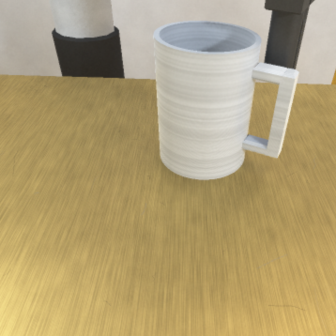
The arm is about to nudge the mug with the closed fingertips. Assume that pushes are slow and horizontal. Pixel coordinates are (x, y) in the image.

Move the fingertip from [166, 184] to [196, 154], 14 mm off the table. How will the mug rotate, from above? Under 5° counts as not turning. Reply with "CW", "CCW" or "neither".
neither
